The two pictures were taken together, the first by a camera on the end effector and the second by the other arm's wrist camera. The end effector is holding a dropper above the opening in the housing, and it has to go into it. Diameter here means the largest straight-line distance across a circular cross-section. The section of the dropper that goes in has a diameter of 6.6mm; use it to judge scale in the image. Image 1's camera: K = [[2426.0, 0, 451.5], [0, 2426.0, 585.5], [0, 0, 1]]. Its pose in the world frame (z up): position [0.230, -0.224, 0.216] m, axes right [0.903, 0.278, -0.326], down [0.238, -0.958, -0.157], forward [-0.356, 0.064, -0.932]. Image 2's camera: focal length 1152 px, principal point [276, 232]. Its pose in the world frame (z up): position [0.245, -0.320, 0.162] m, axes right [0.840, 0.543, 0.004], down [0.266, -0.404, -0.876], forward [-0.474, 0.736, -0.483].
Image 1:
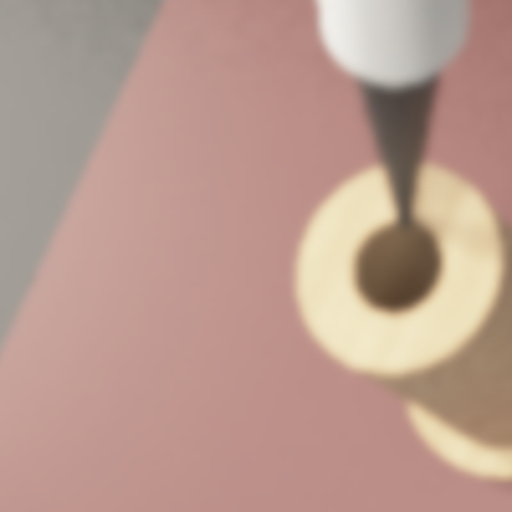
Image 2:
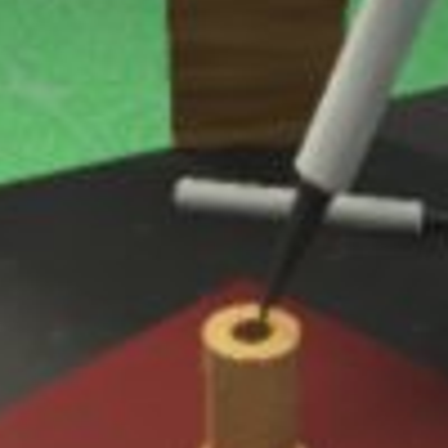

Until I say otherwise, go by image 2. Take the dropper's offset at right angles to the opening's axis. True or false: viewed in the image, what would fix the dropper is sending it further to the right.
False
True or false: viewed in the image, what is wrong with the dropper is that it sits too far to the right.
True
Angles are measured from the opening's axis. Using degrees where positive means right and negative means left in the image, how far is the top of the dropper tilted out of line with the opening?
20°
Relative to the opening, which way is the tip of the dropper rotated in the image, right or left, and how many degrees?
Left, 20 degrees
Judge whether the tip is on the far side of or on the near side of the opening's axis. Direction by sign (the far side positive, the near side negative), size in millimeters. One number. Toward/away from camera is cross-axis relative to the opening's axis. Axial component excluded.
3.0
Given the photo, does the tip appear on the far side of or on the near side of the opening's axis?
Far side
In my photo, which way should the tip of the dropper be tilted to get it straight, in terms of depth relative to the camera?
Away from the camera
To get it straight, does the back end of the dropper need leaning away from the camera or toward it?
Toward the camera
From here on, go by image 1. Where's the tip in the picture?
[404, 219]
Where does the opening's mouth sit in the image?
[397, 267]
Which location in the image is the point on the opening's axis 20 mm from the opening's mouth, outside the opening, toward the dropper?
[289, 179]
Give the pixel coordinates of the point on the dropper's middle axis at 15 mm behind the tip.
[399, 118]
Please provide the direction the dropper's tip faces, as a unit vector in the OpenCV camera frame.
[0.00, 0.30, 0.95]
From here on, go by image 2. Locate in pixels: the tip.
[261, 319]
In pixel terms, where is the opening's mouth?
[251, 331]
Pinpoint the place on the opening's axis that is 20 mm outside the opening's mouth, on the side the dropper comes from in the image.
[250, 222]
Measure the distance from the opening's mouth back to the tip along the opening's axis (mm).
0.4
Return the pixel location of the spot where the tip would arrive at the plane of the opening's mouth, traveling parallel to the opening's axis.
[261, 321]
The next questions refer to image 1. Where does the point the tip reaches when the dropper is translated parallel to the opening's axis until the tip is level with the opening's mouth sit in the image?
[406, 221]
